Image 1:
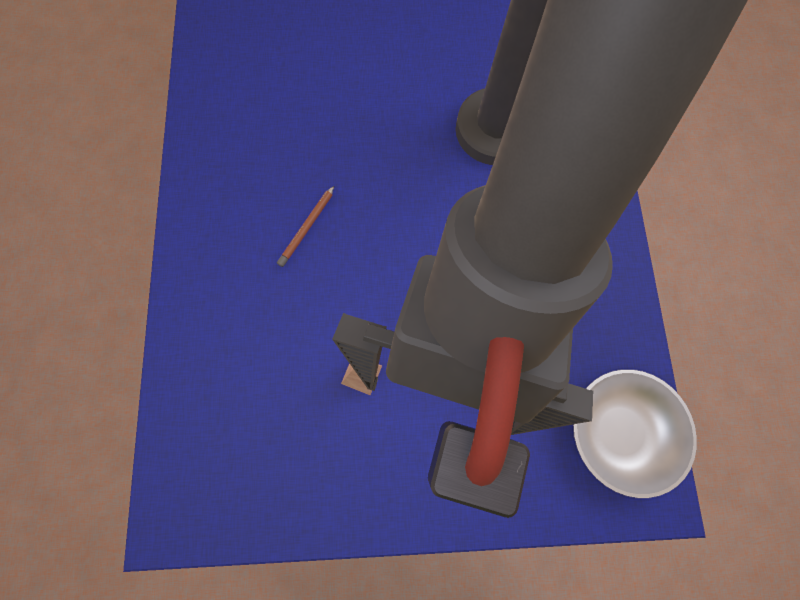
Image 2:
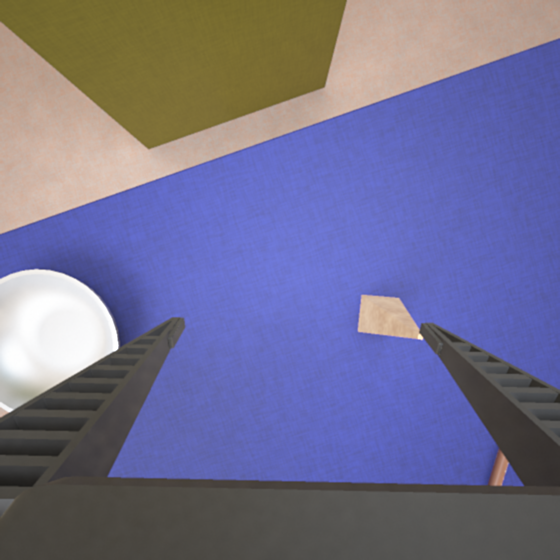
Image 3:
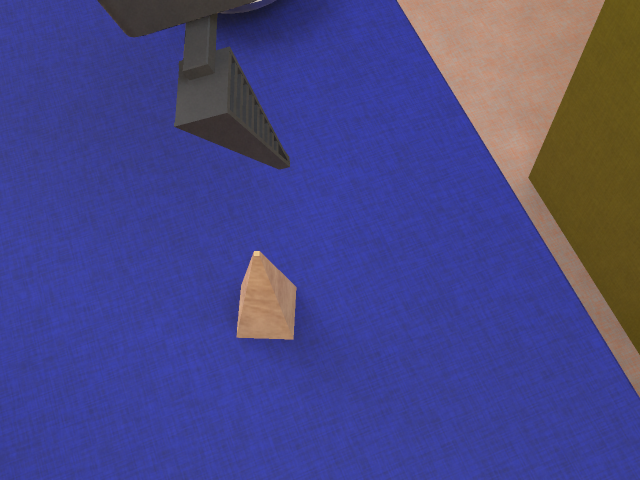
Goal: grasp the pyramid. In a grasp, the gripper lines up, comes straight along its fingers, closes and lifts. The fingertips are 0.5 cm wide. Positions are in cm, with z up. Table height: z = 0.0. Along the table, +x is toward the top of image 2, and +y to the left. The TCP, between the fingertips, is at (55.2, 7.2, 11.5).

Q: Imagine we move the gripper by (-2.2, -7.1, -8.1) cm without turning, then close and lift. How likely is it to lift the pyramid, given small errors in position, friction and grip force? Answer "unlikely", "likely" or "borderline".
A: likely

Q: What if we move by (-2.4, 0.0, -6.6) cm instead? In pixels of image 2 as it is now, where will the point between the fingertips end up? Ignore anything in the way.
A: (294, 339)

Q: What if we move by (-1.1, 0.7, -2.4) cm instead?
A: (284, 336)

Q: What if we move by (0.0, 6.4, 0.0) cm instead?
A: (151, 324)

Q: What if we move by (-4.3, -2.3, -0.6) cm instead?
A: (352, 416)
